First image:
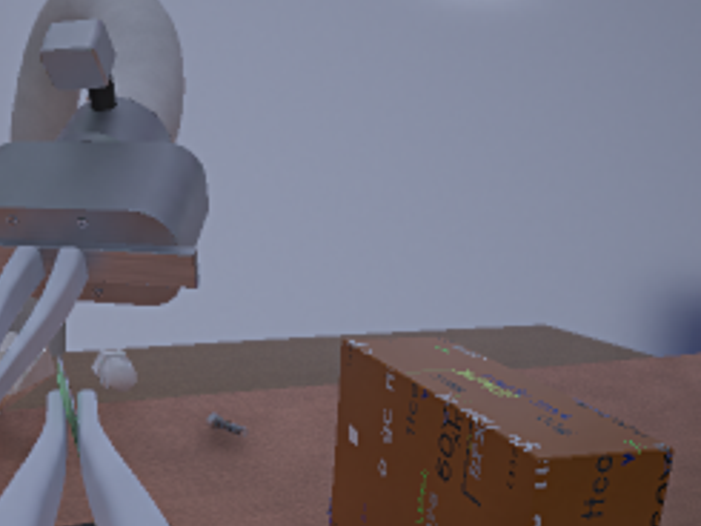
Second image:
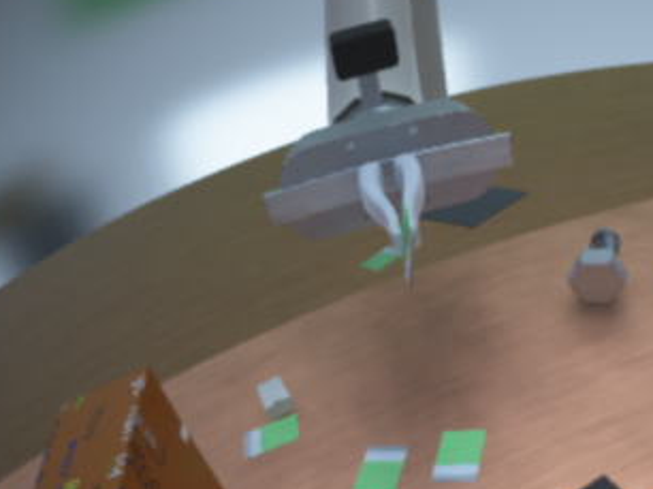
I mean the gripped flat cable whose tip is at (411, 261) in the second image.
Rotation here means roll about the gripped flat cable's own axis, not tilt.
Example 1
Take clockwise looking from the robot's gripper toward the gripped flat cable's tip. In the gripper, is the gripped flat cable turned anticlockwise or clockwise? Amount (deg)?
anticlockwise, 15°

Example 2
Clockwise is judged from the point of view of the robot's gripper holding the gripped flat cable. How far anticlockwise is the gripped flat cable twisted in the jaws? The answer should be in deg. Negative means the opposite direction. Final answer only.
15

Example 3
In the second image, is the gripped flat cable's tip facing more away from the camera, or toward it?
toward

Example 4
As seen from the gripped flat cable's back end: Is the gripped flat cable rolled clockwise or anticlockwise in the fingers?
anticlockwise
